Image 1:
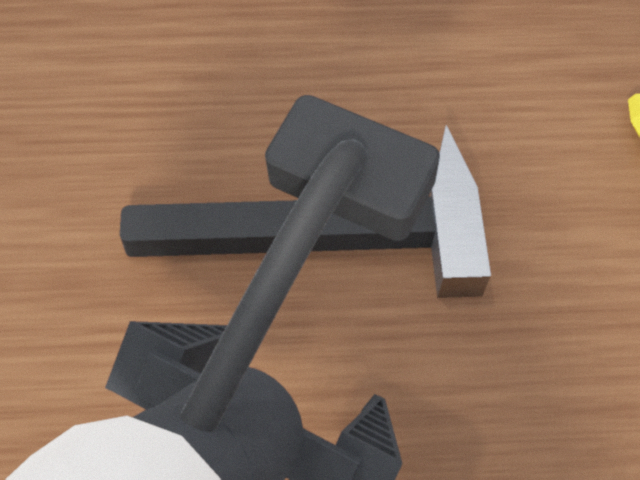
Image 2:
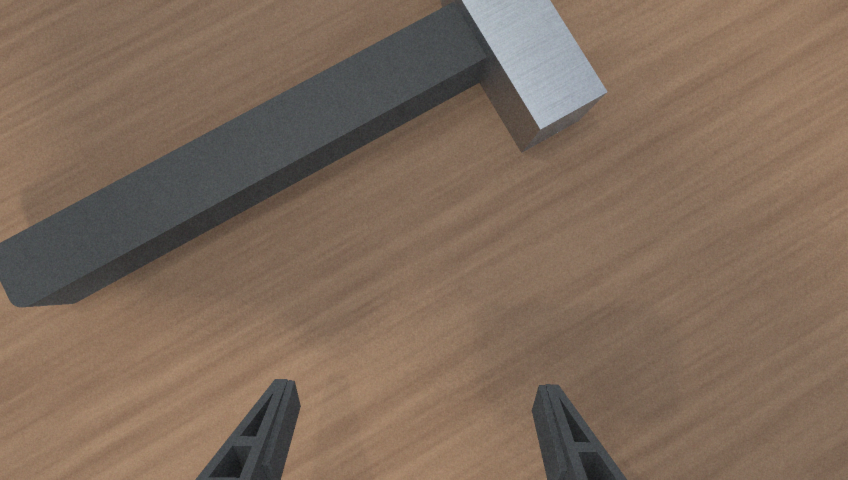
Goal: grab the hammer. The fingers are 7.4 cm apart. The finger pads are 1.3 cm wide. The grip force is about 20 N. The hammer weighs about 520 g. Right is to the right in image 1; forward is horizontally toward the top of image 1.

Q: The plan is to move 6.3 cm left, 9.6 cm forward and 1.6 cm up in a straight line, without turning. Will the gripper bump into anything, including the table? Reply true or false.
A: false
